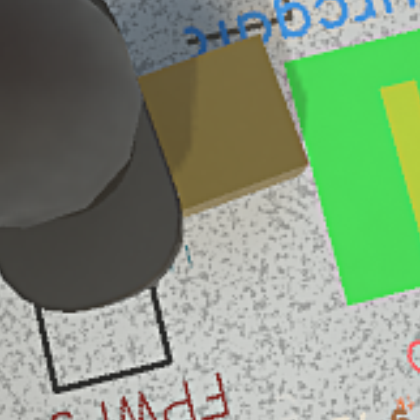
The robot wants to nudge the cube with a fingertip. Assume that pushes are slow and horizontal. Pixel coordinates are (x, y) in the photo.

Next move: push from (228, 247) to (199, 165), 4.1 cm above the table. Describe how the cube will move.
It slides, and turns clockwise by about 15° (seen from above).
